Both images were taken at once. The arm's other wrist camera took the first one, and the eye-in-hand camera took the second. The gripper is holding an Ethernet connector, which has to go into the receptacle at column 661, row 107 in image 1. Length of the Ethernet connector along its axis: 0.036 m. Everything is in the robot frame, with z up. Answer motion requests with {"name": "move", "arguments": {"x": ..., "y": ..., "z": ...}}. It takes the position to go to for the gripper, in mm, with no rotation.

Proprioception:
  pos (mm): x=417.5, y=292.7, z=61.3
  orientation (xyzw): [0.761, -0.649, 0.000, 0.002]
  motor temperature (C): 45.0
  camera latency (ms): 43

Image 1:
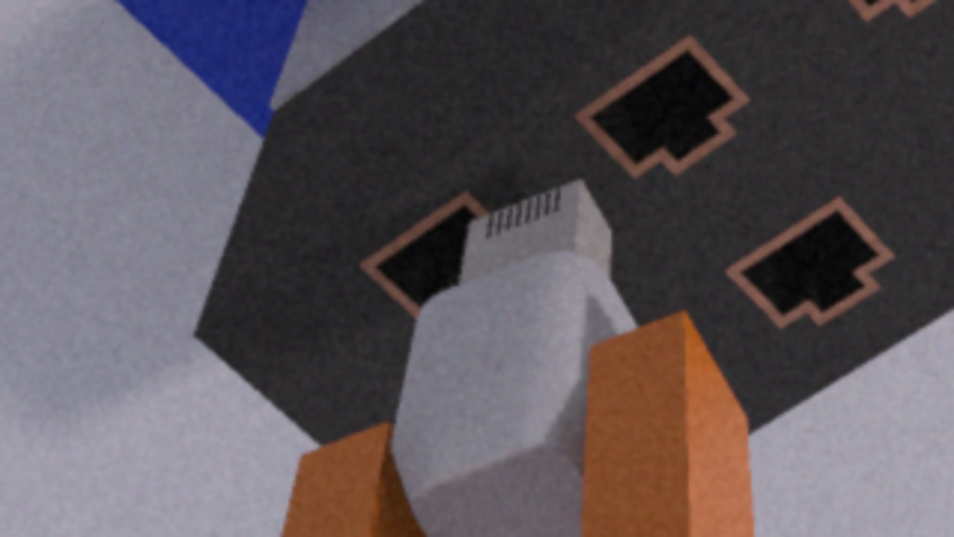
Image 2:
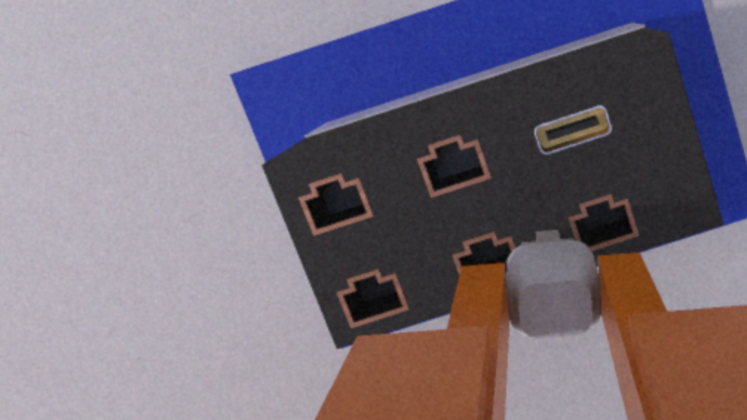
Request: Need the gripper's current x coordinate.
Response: 417.5 mm
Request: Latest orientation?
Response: [0.761, -0.649, 0.000, 0.002]
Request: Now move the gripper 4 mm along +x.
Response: {"name": "move", "arguments": {"x": 421.5, "y": 292.7, "z": 61.3}}
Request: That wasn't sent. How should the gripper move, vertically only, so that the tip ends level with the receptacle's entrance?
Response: {"name": "move", "arguments": {"x": 417.5, "y": 292.7, "z": 54.7}}
